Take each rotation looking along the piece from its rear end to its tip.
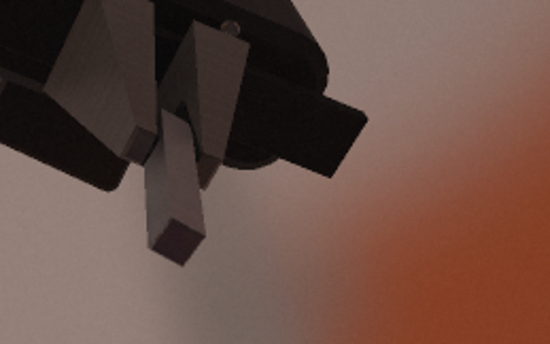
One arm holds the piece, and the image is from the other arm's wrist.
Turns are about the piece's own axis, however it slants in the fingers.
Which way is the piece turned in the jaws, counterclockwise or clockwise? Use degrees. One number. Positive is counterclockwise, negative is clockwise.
+6
